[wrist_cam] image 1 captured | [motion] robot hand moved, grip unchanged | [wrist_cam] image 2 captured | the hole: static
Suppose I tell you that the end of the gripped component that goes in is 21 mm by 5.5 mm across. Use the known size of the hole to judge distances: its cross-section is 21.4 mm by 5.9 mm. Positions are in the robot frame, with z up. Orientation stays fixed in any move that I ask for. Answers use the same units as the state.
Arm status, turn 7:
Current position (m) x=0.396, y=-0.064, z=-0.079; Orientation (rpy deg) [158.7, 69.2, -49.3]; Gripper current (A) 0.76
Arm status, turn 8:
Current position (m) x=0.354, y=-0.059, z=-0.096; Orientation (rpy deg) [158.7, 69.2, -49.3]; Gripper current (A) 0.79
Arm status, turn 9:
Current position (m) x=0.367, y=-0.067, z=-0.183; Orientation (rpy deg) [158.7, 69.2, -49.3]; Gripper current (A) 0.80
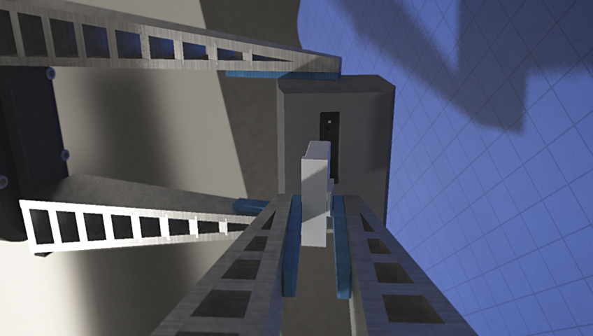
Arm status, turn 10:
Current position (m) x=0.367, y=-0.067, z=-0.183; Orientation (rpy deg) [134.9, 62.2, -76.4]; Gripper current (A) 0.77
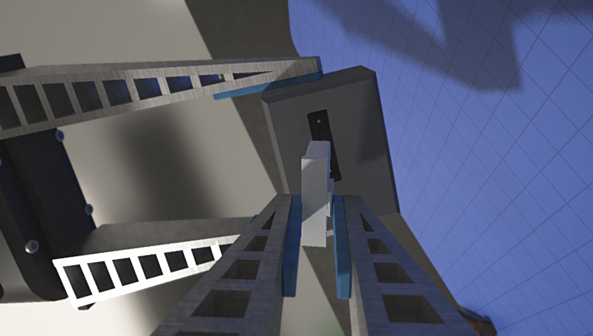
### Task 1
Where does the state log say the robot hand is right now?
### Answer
x=0.367, y=-0.067, z=-0.183
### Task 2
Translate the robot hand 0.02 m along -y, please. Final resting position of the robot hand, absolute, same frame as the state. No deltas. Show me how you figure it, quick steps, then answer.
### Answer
Now at x=0.367, y=-0.067, z=-0.183
Move by x=0.000, y=-0.020, z=0.000
x: 0.367 + 0.000 = 0.367
y: -0.067 - 0.020 = -0.087
z: -0.183 + 0.000 = -0.183
Answer: x=0.367, y=-0.087, z=-0.183
